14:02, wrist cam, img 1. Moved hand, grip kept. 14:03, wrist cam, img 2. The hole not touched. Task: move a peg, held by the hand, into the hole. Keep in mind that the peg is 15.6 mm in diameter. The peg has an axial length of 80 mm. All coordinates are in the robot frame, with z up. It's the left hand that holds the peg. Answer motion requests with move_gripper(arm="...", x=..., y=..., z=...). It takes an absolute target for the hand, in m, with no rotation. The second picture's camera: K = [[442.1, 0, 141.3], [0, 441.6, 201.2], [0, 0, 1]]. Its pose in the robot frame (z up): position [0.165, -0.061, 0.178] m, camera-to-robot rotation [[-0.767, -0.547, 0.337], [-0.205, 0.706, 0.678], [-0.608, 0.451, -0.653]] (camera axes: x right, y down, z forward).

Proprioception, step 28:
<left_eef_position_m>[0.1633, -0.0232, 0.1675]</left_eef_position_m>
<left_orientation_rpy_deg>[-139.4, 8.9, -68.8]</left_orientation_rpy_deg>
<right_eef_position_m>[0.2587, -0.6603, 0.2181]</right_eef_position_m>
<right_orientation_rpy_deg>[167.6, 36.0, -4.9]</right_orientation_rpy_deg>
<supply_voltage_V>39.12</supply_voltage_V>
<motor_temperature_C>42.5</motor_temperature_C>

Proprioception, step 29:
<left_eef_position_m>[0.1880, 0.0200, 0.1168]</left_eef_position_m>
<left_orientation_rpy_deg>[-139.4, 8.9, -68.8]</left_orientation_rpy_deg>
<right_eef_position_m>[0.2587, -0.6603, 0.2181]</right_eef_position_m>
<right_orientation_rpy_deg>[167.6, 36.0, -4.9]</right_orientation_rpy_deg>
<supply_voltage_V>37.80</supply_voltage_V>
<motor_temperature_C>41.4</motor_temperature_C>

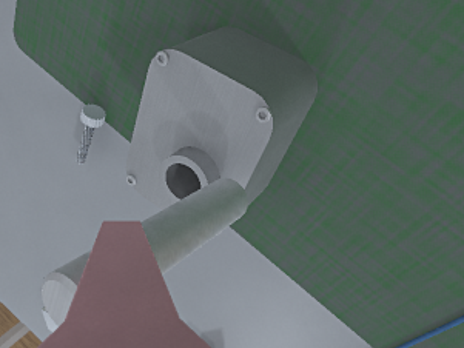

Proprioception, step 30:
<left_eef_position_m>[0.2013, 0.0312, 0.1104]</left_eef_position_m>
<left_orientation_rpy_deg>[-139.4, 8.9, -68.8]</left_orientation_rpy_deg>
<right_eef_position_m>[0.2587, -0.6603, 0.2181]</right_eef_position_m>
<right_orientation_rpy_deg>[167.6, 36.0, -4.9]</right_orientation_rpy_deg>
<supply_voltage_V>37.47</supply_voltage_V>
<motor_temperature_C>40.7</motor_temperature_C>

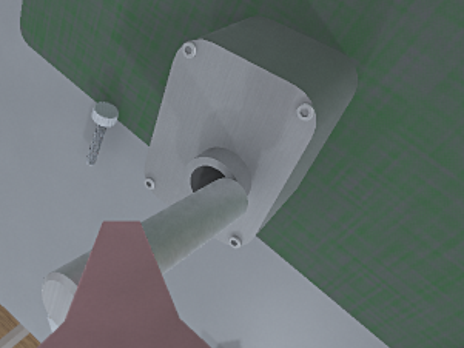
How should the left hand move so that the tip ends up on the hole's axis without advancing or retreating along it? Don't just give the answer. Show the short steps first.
Now at [0.2013, 0.0312, 0.1104]
Move by [0.0088, 0.0025, 0.0000]
x: 0.2013 + 0.0088 = 0.2101
y: 0.0312 + 0.0025 = 0.0337
z: 0.1104 + 0.0000 = 0.1104
So: move_gripper(arm="left", x=0.2101, y=0.0337, z=0.1104)

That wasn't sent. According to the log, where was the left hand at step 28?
[0.1633, -0.0232, 0.1675]

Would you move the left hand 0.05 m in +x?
move_gripper(arm="left", x=0.2513, y=0.0312, z=0.1104)
